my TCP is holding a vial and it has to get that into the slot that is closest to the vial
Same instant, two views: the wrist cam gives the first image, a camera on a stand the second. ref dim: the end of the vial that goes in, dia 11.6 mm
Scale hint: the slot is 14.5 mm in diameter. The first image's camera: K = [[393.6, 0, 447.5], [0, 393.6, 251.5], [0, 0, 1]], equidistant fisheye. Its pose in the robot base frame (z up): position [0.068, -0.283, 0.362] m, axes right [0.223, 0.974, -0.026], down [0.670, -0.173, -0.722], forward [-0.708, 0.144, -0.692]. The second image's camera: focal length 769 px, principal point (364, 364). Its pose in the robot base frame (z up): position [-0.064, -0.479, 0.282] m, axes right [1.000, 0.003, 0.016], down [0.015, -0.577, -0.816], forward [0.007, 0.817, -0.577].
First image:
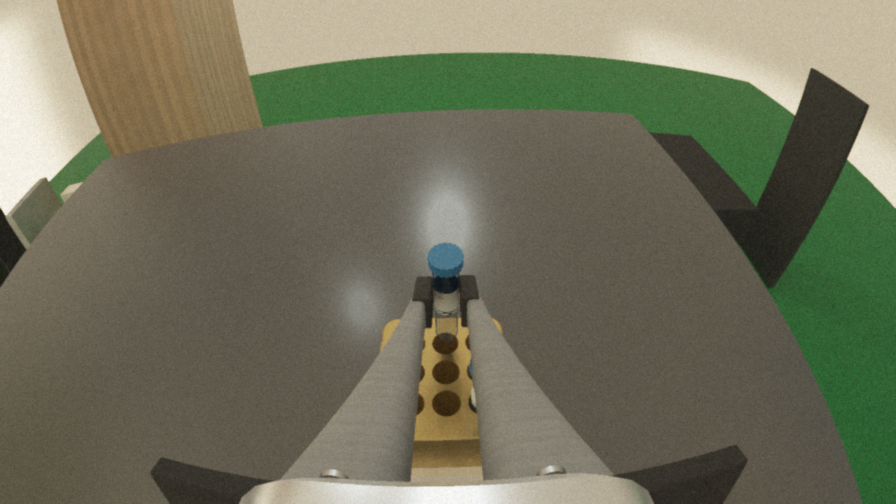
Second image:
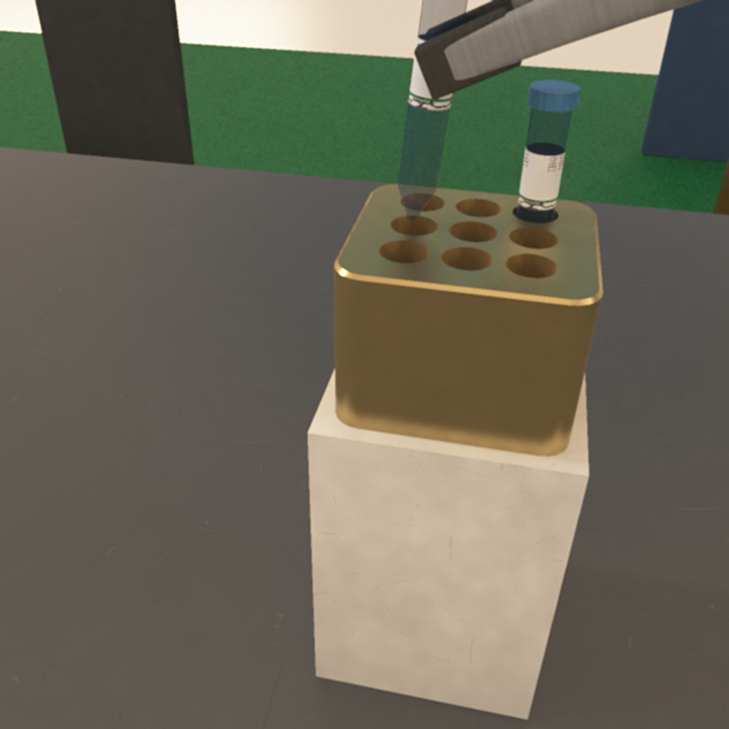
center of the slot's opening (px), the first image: (445, 343)
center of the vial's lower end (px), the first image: (446, 340)
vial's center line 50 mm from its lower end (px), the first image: (446, 285)
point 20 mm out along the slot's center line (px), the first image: (444, 321)
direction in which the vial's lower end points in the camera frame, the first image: [0.00, 0.66, 0.75]
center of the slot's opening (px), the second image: (414, 225)
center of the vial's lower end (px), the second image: (412, 218)
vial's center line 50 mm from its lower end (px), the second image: (438, 46)
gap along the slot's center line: 1.7 mm
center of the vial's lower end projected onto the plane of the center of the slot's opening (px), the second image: (411, 223)
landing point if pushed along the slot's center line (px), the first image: (447, 341)

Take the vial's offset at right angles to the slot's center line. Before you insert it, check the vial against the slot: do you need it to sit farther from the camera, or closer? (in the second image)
Closer

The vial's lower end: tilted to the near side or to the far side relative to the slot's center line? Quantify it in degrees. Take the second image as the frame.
0°

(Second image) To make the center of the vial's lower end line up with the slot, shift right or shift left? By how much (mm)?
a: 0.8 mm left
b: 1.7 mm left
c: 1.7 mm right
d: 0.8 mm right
d

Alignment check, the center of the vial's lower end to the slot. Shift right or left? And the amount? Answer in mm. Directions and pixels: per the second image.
right, 0.8 mm

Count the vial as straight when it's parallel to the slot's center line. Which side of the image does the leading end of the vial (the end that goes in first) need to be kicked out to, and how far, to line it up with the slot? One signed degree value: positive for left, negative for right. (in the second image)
-5°

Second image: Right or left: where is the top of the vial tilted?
right

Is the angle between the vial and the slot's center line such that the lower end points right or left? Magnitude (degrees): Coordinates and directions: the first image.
left, 1°
